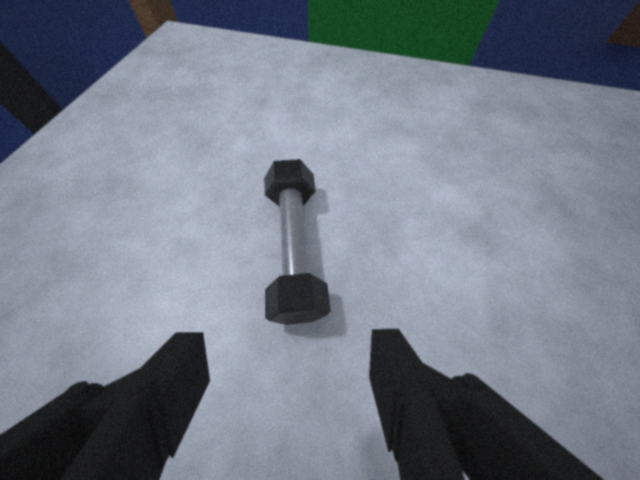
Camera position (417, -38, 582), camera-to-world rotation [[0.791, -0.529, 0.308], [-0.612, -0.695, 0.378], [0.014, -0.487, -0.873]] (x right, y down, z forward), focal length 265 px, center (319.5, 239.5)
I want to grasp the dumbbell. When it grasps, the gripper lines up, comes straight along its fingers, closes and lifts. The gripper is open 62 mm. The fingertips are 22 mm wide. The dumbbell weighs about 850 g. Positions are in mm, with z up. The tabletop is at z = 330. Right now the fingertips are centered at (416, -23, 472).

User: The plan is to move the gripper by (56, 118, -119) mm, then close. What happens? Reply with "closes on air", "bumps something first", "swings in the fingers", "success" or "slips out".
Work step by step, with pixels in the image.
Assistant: Open fingertips: (247, 231) and (309, 230)
Their height above the table: 23 mm
Way in: clear.
The fingers overlap it by 29 mm from their tips.
Width at the pads: 23 mm
Once gripped, the pads press on it head-on.
Weight: about 850 g
Center of mass: (293, 235)
The pads can hold that.
Answer: success

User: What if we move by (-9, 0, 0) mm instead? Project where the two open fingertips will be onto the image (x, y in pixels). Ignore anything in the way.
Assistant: (185, 372) and (352, 369)

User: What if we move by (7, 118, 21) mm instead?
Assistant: (95, 135) and (223, 134)

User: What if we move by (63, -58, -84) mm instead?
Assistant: (384, 382) and (478, 380)

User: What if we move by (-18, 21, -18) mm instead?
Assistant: (163, 347) and (301, 345)

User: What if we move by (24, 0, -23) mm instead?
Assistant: (269, 328) and (397, 326)

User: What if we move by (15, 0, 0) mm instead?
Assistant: (241, 332) and (396, 329)

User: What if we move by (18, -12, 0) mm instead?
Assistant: (264, 352) and (425, 349)
